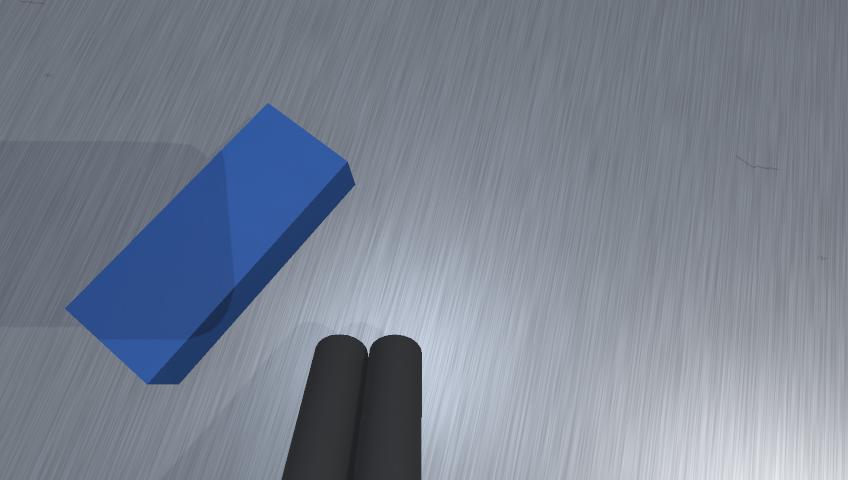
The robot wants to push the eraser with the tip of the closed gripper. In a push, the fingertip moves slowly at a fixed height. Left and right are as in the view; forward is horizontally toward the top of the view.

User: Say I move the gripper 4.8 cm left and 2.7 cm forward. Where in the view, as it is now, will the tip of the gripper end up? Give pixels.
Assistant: (142, 222)

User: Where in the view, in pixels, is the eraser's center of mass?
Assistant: (224, 240)

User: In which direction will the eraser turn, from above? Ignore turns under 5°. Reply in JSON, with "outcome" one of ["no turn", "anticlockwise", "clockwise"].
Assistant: {"outcome": "clockwise"}
